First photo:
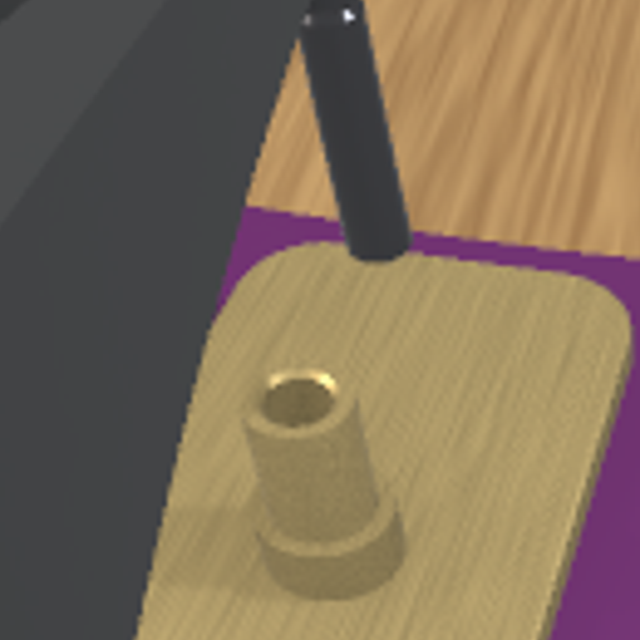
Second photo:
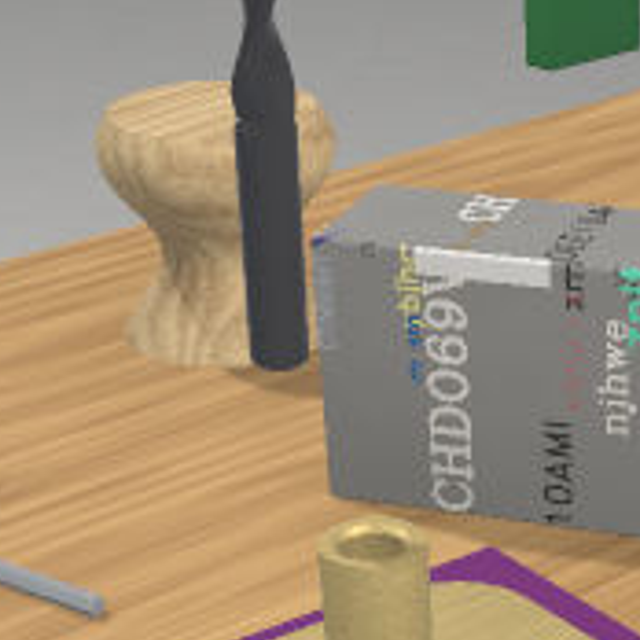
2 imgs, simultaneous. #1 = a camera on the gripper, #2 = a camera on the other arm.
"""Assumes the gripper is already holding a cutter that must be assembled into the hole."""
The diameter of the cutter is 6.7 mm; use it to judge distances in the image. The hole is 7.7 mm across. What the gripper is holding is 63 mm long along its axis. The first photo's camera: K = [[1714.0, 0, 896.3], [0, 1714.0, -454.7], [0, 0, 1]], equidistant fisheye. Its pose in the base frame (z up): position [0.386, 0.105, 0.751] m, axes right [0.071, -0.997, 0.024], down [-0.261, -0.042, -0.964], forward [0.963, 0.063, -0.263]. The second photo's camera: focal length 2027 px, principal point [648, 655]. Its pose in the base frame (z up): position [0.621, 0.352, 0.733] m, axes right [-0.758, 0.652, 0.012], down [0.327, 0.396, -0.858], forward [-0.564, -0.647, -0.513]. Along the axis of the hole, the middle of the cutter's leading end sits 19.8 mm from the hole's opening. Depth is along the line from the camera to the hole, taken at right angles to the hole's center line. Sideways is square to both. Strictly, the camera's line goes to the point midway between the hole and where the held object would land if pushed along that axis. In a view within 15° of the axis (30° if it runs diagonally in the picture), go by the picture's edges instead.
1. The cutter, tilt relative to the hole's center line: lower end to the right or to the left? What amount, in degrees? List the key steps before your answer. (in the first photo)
Lower end at [381, 248]
20 mm back along its center line: [343, 78]
If it were straight, that would be at [355, 81]
The difference has a component of 11.4 px to the left
At about 10.55 px/mm, that's 11.4 / 10.55 = 1.1 mm
Its tail end leans asin(1.1 / 20) = 3° that way, so its lower end points to the right
Answer: Right, 3 deg
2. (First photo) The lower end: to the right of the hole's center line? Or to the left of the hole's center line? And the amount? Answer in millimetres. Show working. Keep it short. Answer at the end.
Lower end at [381, 248], hole at [296, 397]
Gap along the axis ≈ 19.8 mm
Pushed straight in, it lands at [406, 391]
Its miss has a component of 108.6 px to the right
Scale that way ≈ 9.37 px/mm
Offset = 108.6 / 9.37 = 11.6 mm
Answer: Right, 11.6 mm
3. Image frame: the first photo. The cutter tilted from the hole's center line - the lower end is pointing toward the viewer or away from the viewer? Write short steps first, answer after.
If it were straight, the cutter would be seen about 52° from end-on
It's seen about 54° from end-on
Its tail end leans 54 - 52 = 2° away from the viewer, so its lower end points toward the viewer
Answer: Toward
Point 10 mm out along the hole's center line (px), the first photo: [280, 327]
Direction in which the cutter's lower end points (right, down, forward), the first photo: [0.04, 0.97, 0.24]
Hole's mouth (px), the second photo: [372, 541]
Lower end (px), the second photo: [280, 361]
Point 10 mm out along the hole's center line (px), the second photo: [367, 463]
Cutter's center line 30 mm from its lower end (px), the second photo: [263, 102]
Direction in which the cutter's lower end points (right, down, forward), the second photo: [-0.05, 0.82, 0.56]
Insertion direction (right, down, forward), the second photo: [-0.01, 0.86, 0.51]
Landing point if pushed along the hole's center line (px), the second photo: [293, 517]
